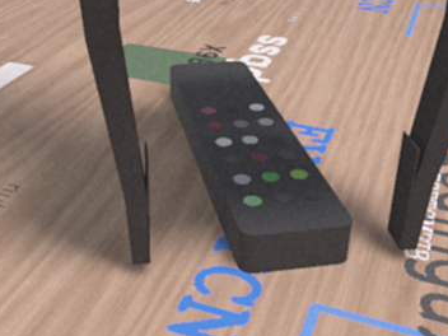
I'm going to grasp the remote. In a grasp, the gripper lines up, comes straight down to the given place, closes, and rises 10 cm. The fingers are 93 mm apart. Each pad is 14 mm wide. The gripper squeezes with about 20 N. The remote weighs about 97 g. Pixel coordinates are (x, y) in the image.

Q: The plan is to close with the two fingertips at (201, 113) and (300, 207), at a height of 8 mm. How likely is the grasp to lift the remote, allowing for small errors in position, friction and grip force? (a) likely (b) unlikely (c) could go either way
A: b
